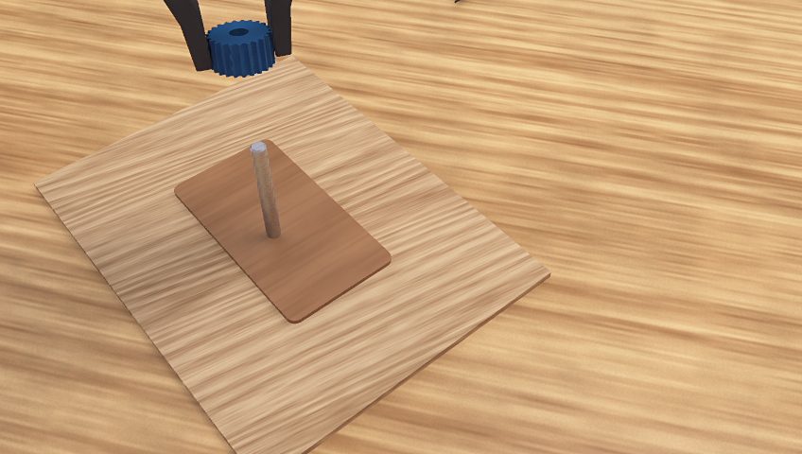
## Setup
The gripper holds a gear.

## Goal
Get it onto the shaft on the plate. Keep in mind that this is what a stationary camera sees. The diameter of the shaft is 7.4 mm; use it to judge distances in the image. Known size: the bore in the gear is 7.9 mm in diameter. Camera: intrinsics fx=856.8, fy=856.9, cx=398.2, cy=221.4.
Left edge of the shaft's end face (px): [251, 146]
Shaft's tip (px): [257, 145]
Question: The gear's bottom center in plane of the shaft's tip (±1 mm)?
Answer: No
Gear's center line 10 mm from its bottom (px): [240, 40]
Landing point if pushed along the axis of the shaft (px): [258, 144]
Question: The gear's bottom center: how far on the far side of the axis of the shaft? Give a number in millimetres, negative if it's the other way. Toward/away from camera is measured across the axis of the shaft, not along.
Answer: 0.8
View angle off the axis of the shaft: 47 degrees
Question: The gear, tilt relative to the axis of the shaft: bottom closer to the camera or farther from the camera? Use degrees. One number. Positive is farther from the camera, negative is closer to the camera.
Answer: -13
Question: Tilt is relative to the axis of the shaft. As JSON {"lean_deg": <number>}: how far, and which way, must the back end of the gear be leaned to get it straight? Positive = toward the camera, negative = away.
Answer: {"lean_deg": 13}
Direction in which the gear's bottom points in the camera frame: [0.03, 0.82, 0.58]
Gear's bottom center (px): [243, 63]
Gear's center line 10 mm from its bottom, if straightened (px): [239, 43]
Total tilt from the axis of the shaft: 14 degrees
